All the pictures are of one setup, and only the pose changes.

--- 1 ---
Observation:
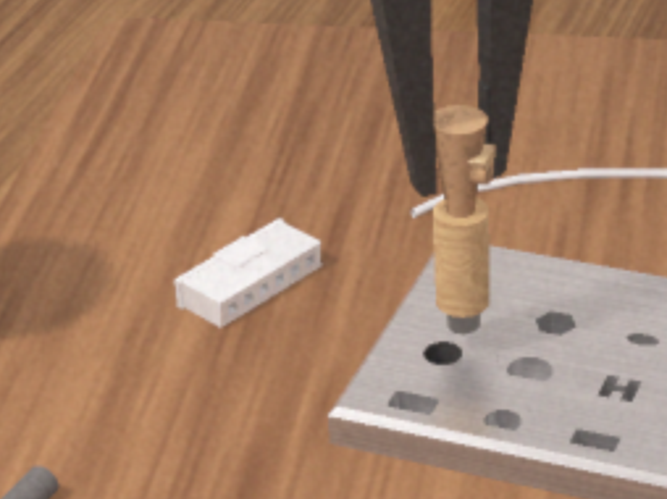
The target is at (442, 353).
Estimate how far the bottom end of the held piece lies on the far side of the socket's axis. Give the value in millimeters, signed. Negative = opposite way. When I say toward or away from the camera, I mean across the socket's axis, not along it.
2.6

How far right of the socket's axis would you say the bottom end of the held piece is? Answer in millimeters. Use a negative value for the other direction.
5.6

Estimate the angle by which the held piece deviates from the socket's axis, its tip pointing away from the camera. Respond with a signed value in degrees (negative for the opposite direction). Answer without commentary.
0.0

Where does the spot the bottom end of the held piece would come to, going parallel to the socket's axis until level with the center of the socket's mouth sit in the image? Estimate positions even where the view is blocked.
(464, 346)

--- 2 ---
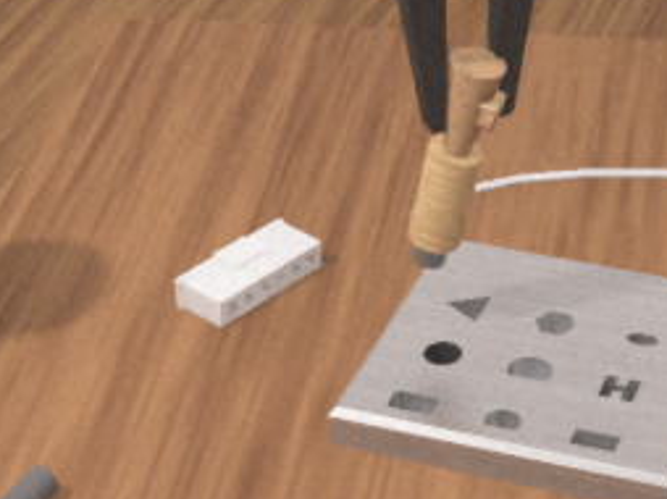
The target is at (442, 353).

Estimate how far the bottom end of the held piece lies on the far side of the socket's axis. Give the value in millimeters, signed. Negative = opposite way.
13.2

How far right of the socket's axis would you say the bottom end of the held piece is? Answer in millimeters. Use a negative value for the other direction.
-2.8

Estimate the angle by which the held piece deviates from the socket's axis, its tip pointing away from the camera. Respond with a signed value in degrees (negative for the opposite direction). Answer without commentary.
3.6

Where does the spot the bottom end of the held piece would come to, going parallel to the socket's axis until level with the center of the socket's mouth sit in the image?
(431, 324)

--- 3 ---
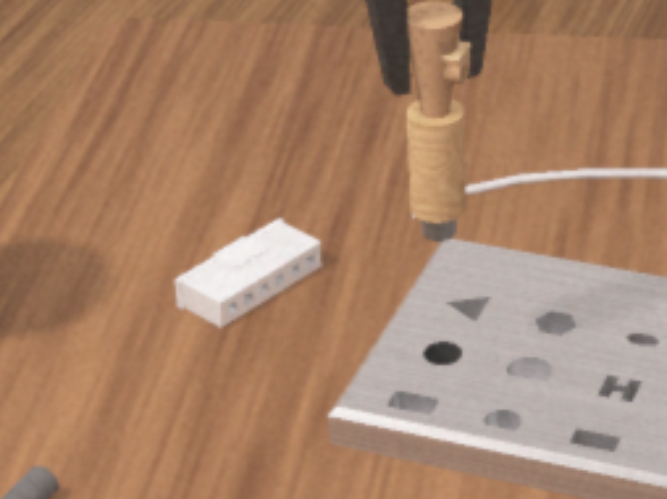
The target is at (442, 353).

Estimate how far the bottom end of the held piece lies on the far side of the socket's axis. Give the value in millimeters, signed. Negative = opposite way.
0.0

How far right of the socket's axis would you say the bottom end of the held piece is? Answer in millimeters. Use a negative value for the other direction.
0.0

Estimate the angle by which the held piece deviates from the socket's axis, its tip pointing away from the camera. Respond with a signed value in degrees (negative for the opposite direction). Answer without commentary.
0.0

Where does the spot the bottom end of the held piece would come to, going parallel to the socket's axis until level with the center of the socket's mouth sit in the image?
(442, 353)

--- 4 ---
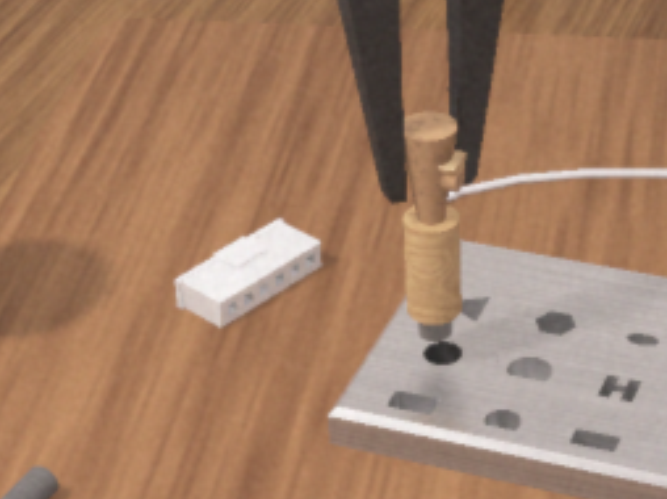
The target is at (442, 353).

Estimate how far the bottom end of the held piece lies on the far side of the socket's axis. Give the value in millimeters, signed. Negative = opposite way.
-1.5

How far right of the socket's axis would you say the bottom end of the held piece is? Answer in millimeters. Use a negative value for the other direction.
-1.8

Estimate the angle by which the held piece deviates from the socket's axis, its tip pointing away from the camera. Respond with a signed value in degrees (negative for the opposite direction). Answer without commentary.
0.0

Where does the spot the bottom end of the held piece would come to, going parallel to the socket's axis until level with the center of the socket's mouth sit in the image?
(436, 357)
